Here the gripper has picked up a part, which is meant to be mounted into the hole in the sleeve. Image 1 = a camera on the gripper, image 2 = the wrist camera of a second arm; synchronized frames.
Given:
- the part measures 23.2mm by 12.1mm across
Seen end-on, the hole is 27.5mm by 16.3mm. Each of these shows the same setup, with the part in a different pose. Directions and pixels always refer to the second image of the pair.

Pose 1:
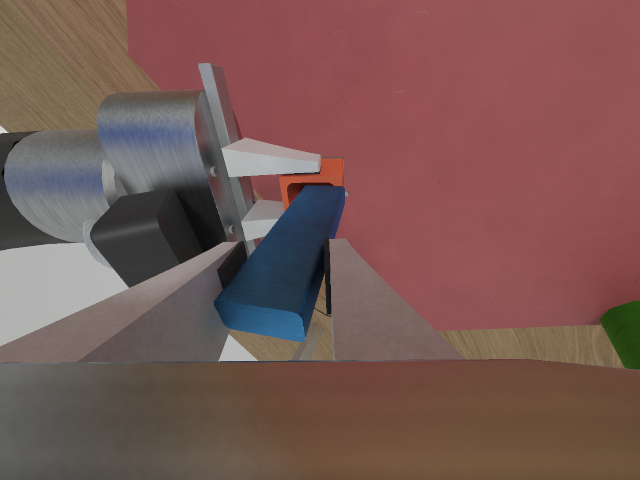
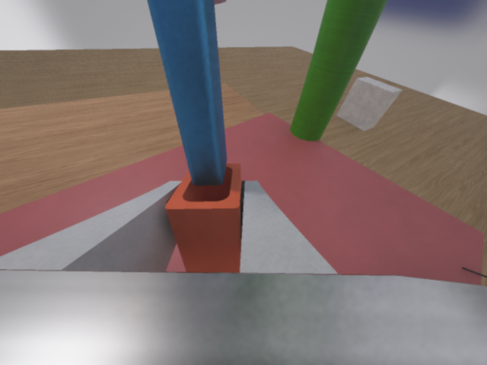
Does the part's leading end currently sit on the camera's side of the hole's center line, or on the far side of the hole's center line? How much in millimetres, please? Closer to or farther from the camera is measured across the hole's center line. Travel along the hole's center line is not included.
Far side, 8 mm
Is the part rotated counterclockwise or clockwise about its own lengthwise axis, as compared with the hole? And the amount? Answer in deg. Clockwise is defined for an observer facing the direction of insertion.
0 degrees
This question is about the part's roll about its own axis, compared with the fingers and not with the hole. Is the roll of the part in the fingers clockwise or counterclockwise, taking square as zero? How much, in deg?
0 degrees
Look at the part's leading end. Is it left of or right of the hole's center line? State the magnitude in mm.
Right, 1 mm

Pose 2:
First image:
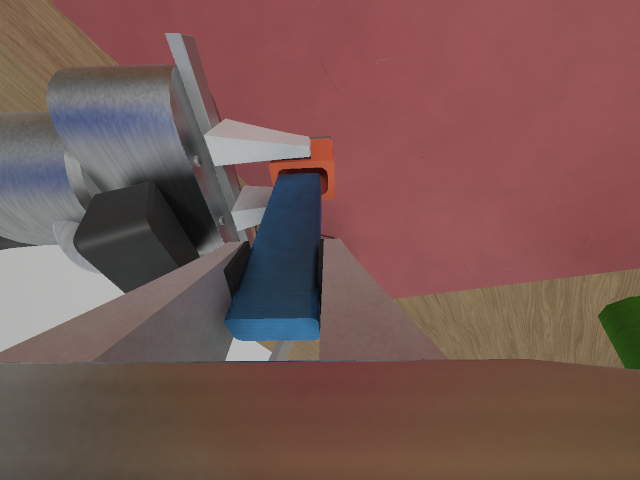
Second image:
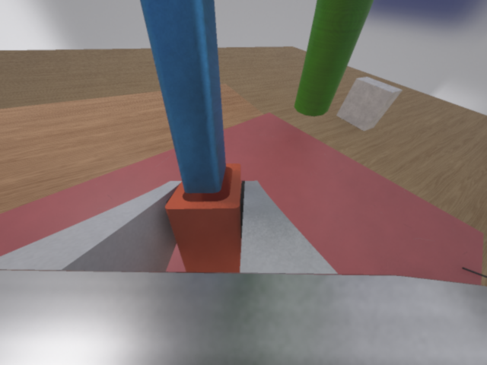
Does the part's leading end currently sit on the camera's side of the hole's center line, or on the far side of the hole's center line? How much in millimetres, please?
Camera's side, 1 mm
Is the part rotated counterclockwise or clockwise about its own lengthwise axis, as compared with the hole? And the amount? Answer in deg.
0 degrees
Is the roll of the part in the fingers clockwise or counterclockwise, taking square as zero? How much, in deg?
0 degrees
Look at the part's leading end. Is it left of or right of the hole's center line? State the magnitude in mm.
Left, 1 mm

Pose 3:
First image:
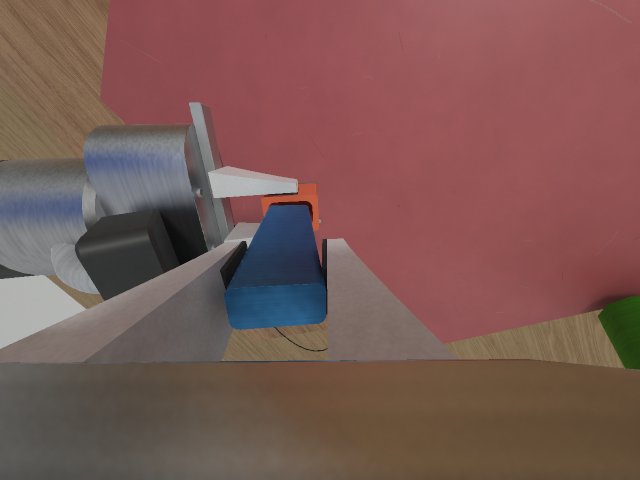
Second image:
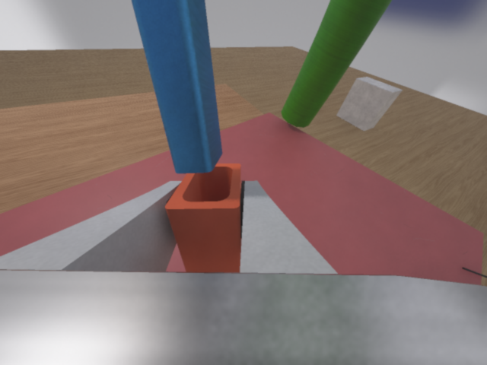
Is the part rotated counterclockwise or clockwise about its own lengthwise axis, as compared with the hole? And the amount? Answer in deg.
Clockwise, 3 degrees
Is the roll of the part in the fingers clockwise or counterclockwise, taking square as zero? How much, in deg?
Clockwise, 2 degrees
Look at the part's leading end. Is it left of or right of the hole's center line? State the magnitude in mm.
Left, 2 mm

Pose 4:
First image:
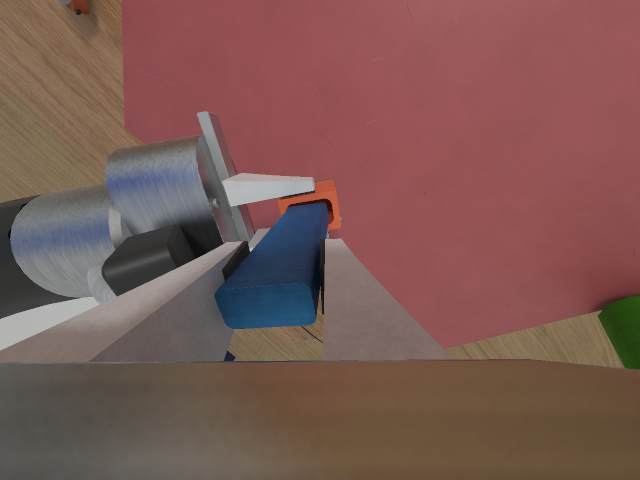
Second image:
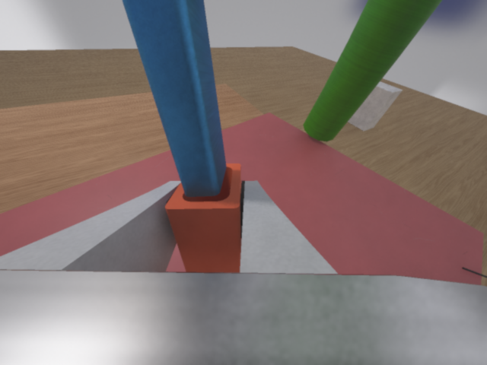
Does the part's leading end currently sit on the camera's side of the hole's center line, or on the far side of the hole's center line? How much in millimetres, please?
Camera's side, 1 mm
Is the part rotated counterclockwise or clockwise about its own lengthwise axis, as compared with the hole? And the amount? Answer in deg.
Clockwise, 2 degrees
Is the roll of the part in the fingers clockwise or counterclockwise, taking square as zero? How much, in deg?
Counterclockwise, 6 degrees
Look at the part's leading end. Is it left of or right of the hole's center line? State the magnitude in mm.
Left, 1 mm
